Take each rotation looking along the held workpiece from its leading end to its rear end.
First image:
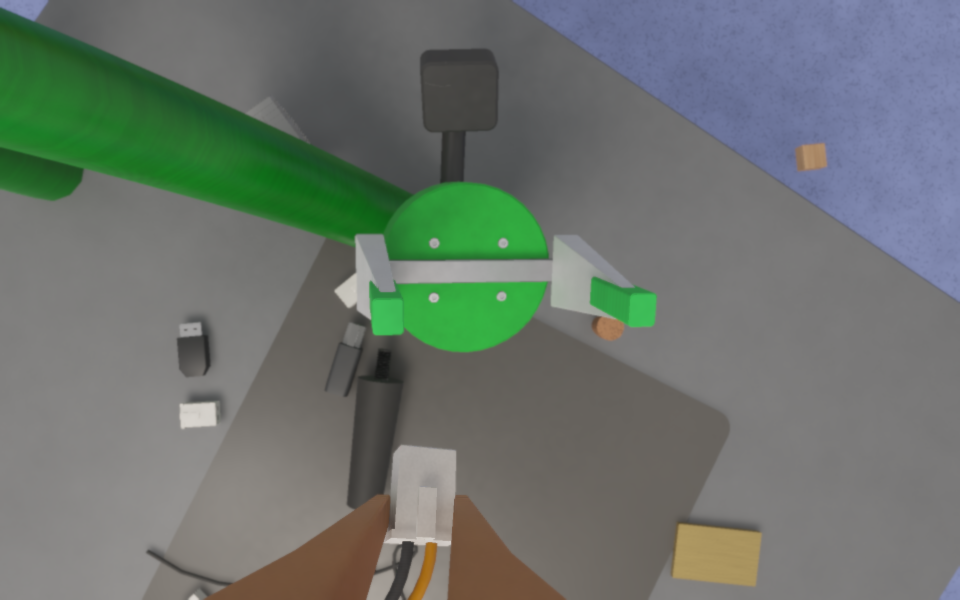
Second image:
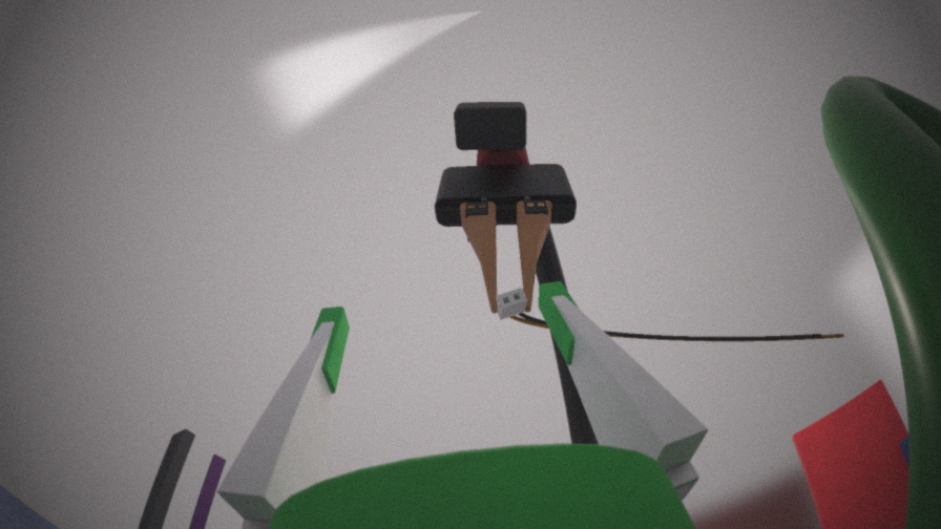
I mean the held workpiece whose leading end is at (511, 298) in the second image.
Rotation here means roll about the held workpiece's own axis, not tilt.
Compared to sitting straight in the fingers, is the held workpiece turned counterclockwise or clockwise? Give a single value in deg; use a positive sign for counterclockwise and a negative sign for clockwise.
+18
